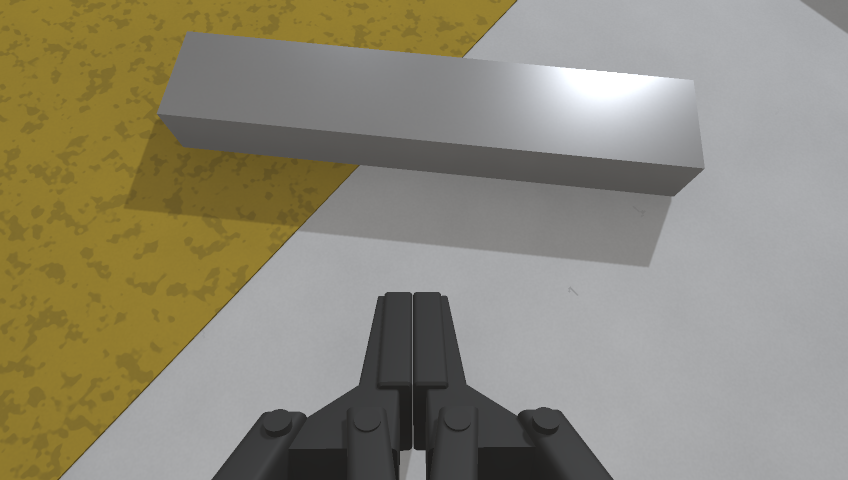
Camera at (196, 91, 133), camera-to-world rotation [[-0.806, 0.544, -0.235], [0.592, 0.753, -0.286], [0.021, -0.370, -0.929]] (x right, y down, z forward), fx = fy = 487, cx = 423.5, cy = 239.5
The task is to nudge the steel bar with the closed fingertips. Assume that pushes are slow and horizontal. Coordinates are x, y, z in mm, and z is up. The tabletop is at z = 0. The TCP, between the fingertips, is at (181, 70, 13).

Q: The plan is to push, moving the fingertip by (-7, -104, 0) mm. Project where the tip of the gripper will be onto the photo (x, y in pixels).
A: (238, 43)

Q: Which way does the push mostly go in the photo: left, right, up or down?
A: up

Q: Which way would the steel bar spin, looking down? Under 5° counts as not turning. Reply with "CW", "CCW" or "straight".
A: CW

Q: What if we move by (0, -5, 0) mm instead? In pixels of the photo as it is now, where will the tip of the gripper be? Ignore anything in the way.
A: (400, 306)

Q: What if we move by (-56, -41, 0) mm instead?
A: (482, 104)
